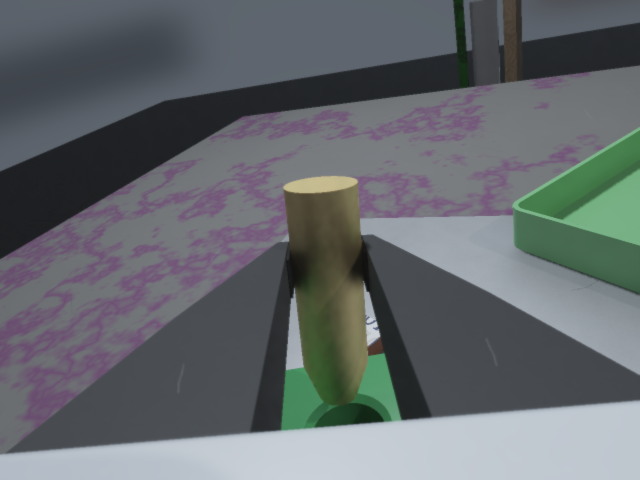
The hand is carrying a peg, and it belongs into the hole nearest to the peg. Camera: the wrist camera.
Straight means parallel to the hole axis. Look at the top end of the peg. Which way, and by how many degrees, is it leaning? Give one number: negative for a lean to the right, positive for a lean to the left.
-10°

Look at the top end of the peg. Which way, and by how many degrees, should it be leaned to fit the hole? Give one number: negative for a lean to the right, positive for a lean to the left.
+10°

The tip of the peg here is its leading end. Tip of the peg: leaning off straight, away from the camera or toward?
Toward

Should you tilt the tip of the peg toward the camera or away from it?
away

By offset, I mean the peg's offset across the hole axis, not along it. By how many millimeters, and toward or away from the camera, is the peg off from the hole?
4 mm away from the camera.

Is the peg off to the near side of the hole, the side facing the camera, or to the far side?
far

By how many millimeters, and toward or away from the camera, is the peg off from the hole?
4 mm away from the camera.
